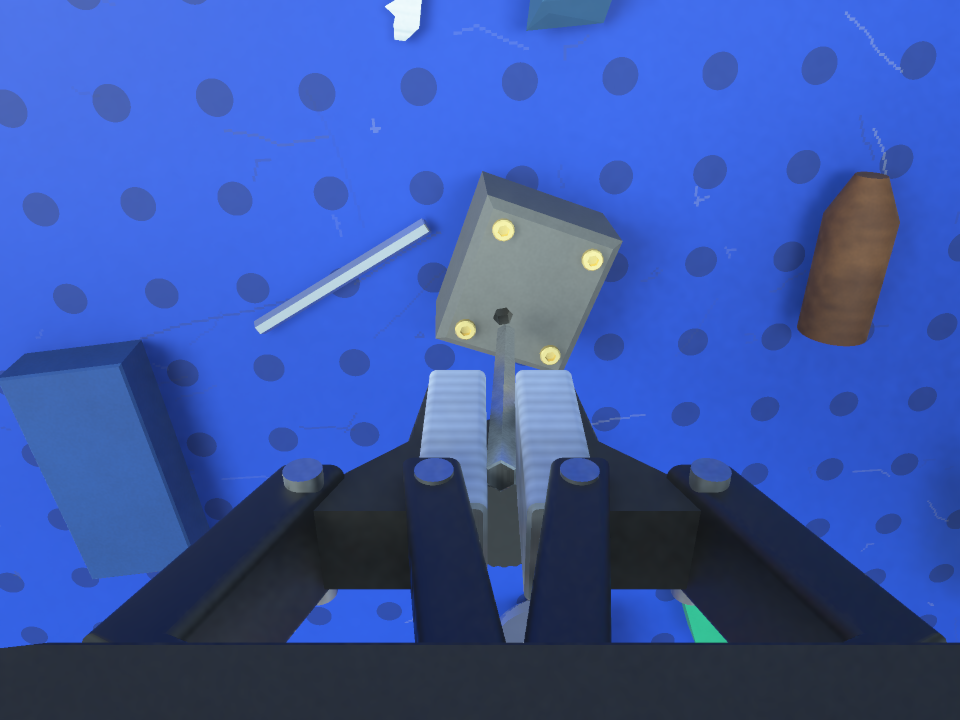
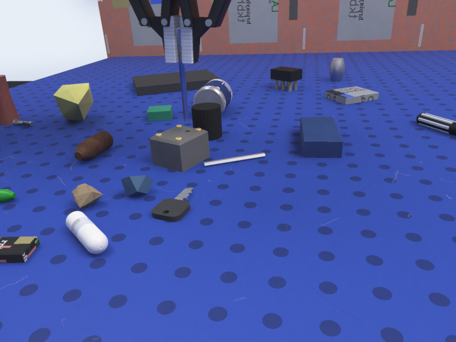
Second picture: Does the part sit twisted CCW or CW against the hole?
It sits twisted 19.7° CCW.

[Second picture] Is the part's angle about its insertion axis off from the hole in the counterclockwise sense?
Yes.

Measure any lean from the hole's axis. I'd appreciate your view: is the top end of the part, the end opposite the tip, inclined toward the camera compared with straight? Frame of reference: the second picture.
Yes

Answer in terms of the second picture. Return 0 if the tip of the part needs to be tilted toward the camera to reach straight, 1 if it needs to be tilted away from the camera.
0

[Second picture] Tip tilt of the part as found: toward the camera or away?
As found, the tip is tilted 12.6° away from the camera.
